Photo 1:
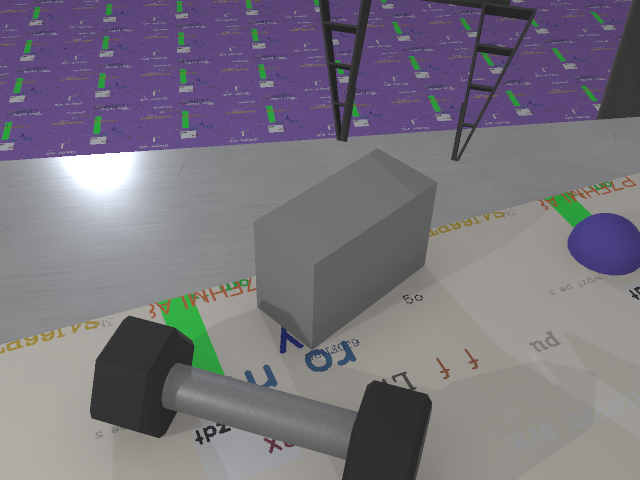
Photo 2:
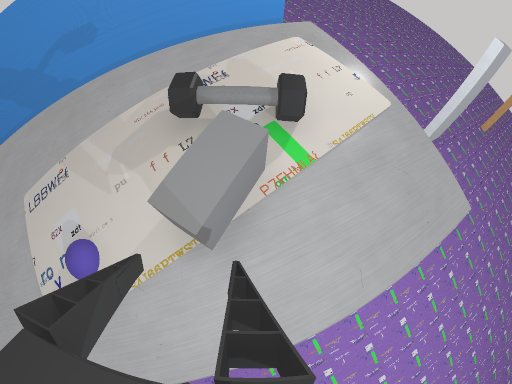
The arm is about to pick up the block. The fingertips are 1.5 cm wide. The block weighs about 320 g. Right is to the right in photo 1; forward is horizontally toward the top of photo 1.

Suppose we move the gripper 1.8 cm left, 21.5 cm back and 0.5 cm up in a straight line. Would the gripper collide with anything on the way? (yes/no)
yes
